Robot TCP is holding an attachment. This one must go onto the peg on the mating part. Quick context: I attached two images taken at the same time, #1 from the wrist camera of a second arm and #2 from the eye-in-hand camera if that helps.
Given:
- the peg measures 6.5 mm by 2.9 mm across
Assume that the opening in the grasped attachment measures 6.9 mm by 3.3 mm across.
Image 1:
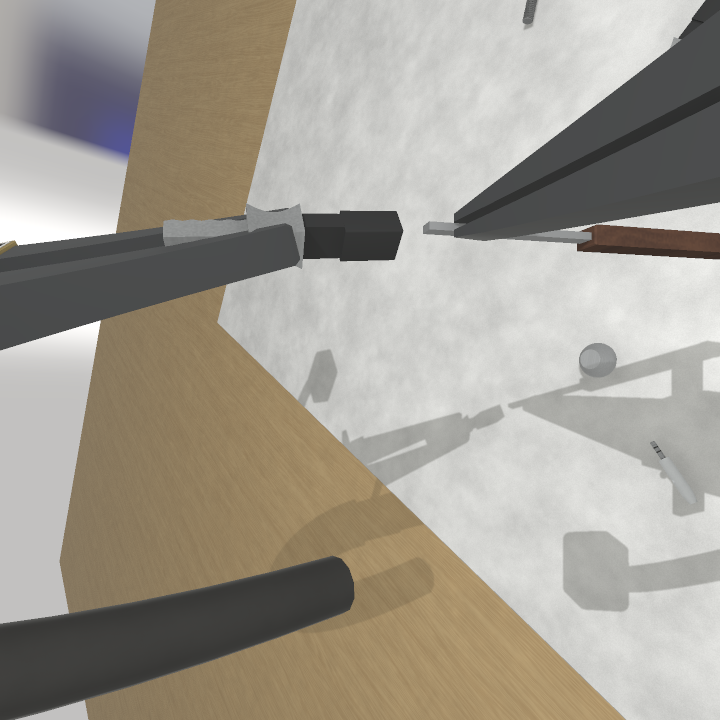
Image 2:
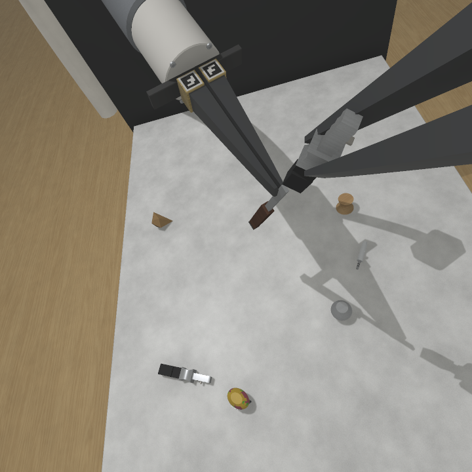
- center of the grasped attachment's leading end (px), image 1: (395, 235)
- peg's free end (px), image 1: (426, 227)
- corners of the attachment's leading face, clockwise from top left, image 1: (396, 209), (403, 230), (394, 261), (388, 240)
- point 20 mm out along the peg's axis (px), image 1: (373, 224)
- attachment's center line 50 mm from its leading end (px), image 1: (256, 237)
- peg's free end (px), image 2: (285, 188)
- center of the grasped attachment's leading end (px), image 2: (294, 182)
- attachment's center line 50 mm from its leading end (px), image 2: (324, 149)
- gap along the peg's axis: 11 mm
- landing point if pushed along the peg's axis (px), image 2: (290, 187)
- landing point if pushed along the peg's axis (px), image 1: (425, 237)
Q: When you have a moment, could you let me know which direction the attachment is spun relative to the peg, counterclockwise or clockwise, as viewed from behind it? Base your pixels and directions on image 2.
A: Counterclockwise
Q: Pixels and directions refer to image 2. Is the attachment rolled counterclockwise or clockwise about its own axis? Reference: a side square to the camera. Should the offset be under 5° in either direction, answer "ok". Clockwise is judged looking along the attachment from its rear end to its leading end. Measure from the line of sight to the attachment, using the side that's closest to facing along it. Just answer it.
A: counterclockwise
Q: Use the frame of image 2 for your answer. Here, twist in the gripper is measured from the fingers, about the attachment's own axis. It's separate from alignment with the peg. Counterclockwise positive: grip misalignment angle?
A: -24°
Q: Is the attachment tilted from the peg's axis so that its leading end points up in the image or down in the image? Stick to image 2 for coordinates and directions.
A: down
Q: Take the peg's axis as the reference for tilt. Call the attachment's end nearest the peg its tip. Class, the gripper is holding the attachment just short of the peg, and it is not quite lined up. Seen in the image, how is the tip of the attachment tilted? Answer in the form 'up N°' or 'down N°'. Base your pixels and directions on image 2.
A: down 3°
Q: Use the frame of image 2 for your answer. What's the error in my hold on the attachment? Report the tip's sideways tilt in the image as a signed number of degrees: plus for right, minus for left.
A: -3°
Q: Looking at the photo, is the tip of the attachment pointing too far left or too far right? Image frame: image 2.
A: It's pointing too far left.
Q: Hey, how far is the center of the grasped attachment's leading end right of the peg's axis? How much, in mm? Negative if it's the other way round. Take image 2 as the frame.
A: 3
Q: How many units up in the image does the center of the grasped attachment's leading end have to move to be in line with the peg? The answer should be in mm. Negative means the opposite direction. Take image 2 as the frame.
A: -1
